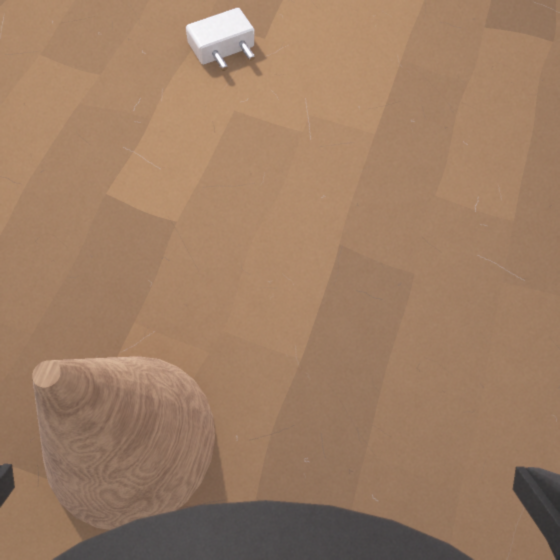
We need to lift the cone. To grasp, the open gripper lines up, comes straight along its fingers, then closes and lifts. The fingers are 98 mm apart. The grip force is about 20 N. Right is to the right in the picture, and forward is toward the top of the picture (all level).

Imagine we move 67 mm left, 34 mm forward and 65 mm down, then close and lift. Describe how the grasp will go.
It's held firmly, and lifts cleanly.

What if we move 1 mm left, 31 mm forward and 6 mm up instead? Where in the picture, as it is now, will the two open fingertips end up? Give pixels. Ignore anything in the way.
(27, 317) and (493, 322)

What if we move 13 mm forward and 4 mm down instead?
(34, 412) and (495, 415)
